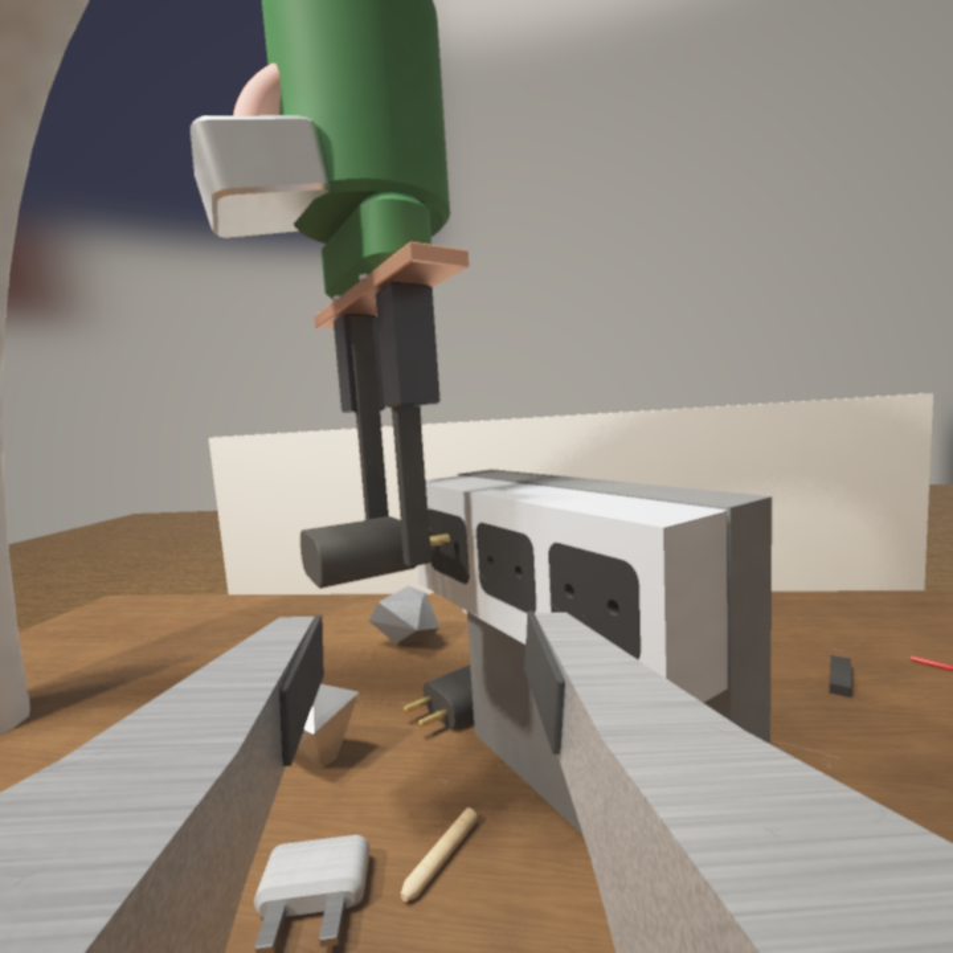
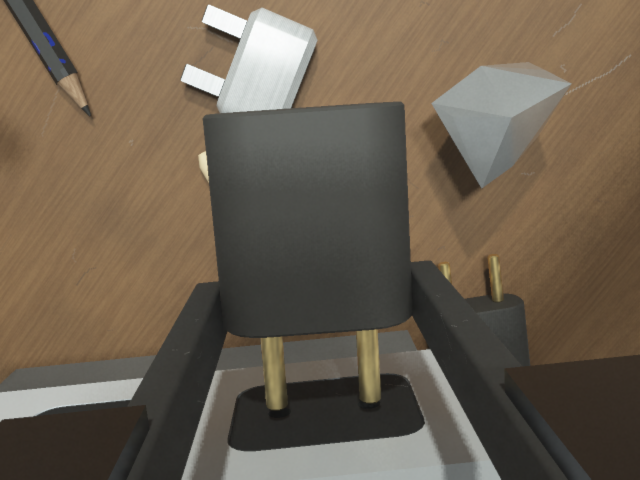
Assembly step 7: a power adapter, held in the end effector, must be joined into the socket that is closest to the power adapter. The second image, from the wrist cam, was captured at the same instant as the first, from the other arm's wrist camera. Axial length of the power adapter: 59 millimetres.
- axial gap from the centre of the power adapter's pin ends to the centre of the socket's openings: 3.5 mm
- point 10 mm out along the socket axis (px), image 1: (427, 548)
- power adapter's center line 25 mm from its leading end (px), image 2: (315, 285)
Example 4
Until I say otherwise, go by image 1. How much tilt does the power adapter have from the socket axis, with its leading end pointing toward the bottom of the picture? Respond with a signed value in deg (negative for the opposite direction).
1
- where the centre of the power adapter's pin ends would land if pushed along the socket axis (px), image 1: (445, 533)
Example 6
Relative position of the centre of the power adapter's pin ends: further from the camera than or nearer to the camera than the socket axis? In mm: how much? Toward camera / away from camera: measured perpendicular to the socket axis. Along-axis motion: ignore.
nearer, 1.4 mm
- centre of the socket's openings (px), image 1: (446, 544)
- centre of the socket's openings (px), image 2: (324, 408)
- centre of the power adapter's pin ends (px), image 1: (439, 534)
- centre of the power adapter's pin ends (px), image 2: (324, 403)
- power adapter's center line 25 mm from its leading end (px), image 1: (388, 543)
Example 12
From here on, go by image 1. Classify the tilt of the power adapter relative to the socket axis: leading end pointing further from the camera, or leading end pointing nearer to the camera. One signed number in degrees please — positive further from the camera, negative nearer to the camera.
-1
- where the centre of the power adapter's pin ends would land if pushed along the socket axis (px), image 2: (325, 419)
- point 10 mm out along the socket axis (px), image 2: (319, 363)
